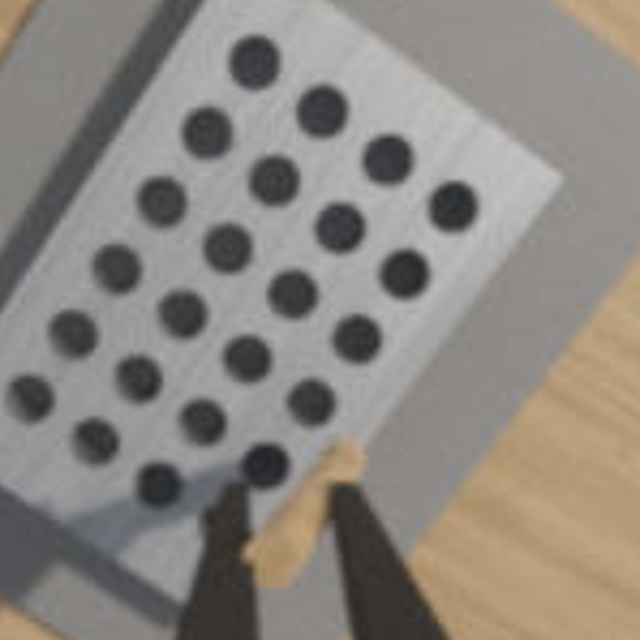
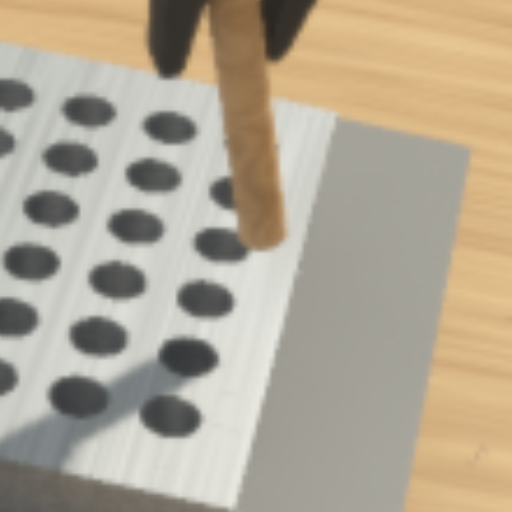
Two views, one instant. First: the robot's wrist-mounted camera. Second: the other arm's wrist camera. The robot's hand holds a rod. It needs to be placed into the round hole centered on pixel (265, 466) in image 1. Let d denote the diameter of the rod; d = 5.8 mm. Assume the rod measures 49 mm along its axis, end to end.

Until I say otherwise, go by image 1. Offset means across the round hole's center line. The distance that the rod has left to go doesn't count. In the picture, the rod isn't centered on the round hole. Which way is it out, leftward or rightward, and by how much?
Rightward, 10 mm
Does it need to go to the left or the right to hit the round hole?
left
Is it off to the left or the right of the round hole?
right
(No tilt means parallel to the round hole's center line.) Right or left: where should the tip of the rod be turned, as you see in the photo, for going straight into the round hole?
left
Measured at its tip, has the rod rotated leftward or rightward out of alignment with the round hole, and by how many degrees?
Rightward, 14°
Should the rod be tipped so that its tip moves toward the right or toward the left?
Its tip should move toward the left.
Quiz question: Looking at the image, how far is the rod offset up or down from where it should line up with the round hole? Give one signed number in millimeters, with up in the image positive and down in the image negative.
+4 mm
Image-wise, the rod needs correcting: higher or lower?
Lower
